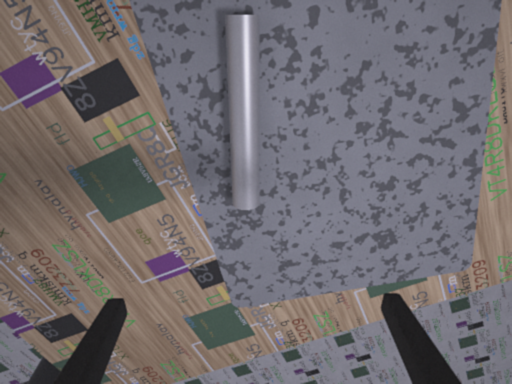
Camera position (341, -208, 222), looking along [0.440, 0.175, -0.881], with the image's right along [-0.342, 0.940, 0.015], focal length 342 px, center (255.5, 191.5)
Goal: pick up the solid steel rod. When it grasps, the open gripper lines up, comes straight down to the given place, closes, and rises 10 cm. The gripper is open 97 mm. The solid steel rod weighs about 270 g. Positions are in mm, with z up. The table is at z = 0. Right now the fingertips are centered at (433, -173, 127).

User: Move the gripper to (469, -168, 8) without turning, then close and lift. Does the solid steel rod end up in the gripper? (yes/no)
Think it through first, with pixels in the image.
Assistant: Open fingertips: (176, 215) and (309, 213)
Their height above the table: 8 mm
Way in: clear.
Between the pads: nothing. They close 5 mm to the side of it.
Answer: no
